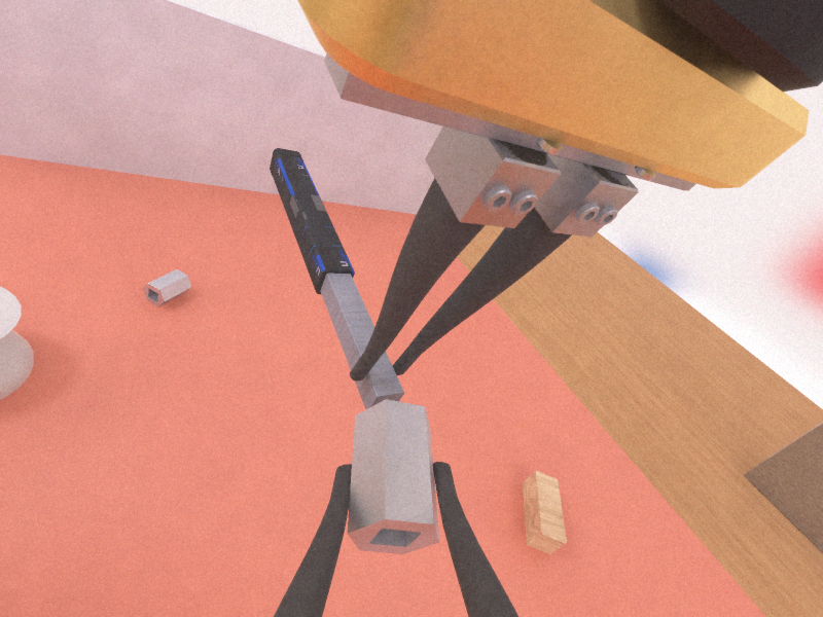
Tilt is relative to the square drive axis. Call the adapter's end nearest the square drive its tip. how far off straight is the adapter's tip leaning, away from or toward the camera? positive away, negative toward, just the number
+13.1°
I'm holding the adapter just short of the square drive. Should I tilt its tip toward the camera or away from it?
Toward the camera.
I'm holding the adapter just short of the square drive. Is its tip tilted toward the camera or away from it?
Away from the camera.
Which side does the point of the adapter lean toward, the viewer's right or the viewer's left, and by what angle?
The viewer's right, 19.0°
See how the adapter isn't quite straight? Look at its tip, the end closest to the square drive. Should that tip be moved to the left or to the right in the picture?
Left
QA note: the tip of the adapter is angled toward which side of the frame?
Right
